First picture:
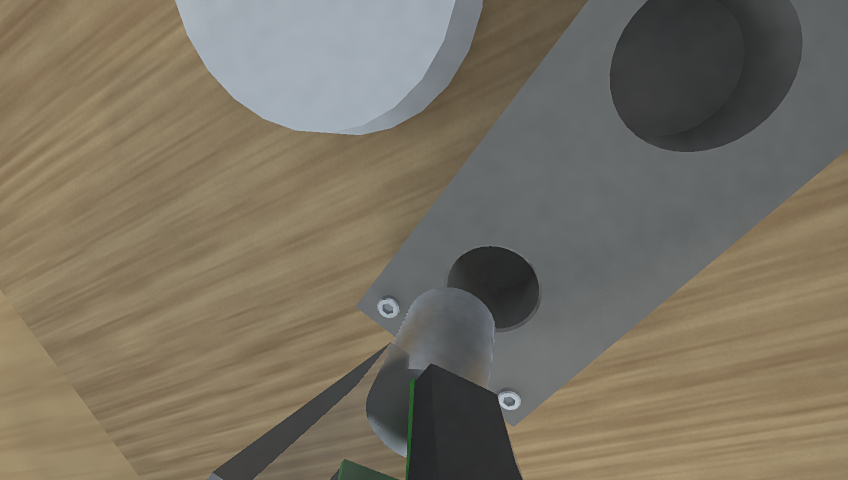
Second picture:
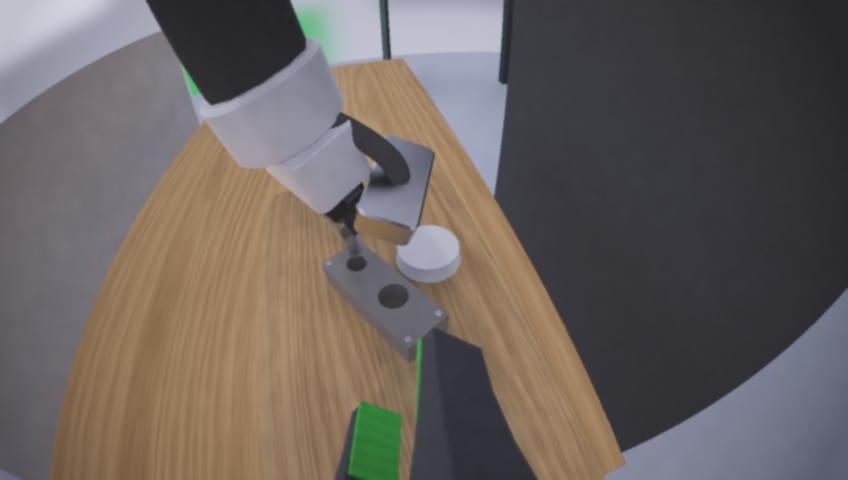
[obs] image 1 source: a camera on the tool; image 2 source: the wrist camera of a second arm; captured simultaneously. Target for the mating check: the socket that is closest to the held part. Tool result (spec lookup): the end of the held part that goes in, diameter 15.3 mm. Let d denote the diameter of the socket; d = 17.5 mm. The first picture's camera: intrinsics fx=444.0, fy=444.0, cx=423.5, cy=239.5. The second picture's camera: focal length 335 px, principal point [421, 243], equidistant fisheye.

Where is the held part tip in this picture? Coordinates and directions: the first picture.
[450, 324]
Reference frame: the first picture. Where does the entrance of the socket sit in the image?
[491, 290]
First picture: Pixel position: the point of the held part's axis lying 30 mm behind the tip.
[407, 471]
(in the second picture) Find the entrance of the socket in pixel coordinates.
[356, 263]
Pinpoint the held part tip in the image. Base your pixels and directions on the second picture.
[354, 249]
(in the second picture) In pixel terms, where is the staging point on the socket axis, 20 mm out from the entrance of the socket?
[353, 246]
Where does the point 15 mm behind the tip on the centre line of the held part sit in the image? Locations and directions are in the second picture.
[351, 236]
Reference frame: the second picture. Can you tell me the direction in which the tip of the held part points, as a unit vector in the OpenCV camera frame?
[0.05, 0.69, 0.72]
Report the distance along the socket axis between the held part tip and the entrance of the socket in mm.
11 mm
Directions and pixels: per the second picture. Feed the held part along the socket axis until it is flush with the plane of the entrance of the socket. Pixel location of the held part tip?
[356, 257]
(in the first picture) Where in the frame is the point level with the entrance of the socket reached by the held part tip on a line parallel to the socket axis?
[461, 295]
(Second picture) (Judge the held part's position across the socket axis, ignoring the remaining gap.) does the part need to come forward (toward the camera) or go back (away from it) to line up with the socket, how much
forward, 6 mm
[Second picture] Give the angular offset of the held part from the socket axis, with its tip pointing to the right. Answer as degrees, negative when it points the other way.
2
